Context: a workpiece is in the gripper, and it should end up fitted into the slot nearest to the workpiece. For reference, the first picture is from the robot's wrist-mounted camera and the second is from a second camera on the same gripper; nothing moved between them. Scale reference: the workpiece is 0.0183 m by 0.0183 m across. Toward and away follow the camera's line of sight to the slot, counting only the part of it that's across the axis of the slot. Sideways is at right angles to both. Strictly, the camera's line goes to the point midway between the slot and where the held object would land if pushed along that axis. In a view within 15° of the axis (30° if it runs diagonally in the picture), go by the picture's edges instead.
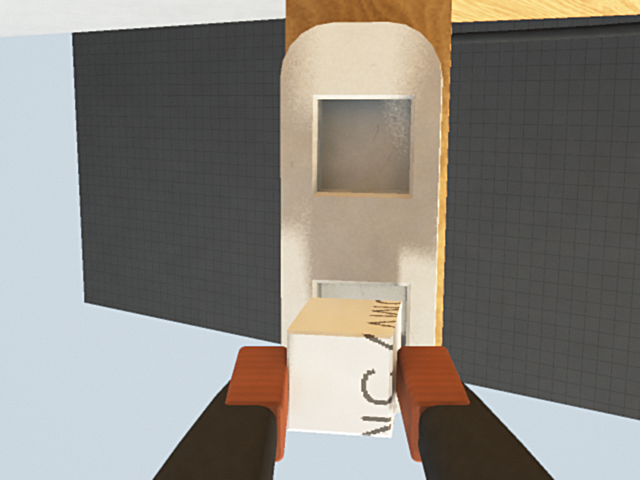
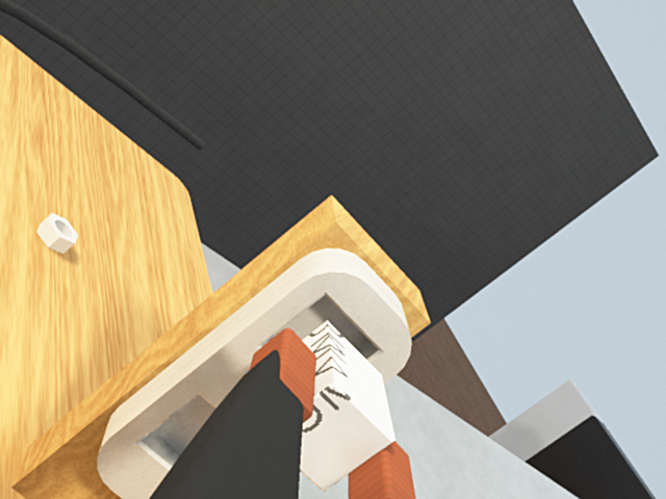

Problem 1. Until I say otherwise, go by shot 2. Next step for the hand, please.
It's lined up and straight, so guide it straight in.
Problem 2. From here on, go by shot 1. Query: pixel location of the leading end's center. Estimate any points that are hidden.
x=355, y=342
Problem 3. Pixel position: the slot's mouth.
x=360, y=329
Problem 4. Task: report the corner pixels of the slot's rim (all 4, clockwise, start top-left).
x=316, y=283, x=406, y=287, x=404, y=375, x=315, y=370
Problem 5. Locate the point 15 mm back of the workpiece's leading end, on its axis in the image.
x=345, y=366
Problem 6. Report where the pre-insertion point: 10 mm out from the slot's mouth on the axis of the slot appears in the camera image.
x=355, y=342
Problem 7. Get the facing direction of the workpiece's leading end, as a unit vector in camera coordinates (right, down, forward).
[0.16, -0.17, 0.97]
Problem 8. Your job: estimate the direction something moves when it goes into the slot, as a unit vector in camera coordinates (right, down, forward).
[0.16, -0.17, 0.97]
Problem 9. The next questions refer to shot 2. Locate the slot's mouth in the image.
x=320, y=349
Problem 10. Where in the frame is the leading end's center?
x=322, y=371
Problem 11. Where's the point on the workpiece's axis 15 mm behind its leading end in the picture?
x=326, y=410
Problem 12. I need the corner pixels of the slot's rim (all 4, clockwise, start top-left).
x=260, y=347, x=324, y=296, x=379, y=351, x=316, y=399
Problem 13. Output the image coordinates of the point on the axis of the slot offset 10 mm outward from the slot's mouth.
x=322, y=372
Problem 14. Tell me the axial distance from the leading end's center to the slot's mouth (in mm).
9.6
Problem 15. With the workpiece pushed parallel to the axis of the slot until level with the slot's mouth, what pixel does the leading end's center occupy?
x=320, y=349
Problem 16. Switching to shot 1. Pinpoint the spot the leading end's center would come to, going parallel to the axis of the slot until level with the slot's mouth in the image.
x=360, y=329
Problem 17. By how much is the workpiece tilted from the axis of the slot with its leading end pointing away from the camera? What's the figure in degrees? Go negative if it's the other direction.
0
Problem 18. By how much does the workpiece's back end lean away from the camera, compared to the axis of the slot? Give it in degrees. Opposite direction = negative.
0
